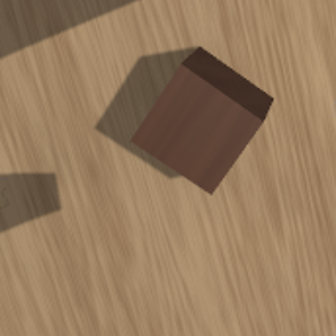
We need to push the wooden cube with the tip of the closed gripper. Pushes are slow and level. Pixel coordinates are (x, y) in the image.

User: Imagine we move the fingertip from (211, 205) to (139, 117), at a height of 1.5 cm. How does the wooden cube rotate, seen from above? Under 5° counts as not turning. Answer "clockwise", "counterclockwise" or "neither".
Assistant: clockwise
